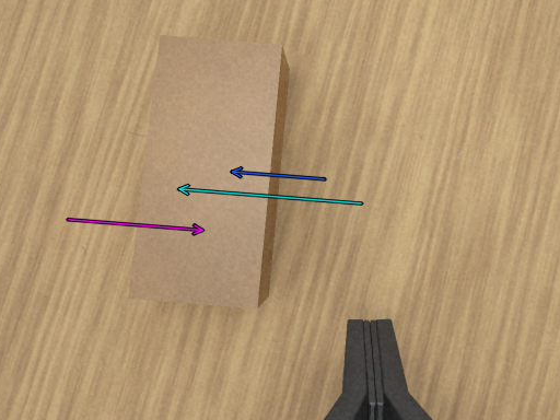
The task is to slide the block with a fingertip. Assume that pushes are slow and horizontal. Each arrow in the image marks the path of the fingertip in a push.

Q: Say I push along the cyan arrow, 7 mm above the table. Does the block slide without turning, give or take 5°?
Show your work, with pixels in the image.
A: The push goes from [361, 203] to [179, 189].
In the image, it goes mostly left.
The center of mass is at [217, 172]. Projected to the push's height, it's at [221, 174].
The push's line passes below the center of mass.
Pushing left, below the center of mass, turns it clockwise.
Answer: No
